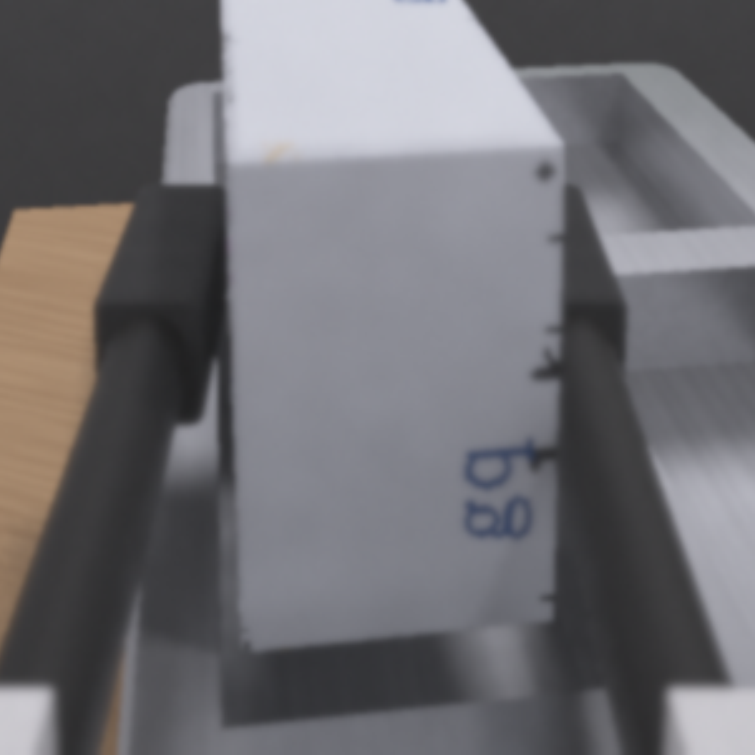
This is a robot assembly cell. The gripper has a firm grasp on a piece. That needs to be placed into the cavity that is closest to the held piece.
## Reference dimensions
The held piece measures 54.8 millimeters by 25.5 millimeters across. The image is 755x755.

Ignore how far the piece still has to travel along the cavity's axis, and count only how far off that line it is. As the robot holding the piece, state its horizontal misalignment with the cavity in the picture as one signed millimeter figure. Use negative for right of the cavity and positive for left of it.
+2.2 mm

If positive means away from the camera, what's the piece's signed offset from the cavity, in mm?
+2.2 mm

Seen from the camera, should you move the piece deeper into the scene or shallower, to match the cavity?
Shallower

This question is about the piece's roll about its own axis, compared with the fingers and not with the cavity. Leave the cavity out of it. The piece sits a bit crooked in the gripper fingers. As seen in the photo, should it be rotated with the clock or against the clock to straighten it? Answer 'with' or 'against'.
with

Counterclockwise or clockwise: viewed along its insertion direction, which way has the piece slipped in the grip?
It has slipped counterclockwise in the grip.
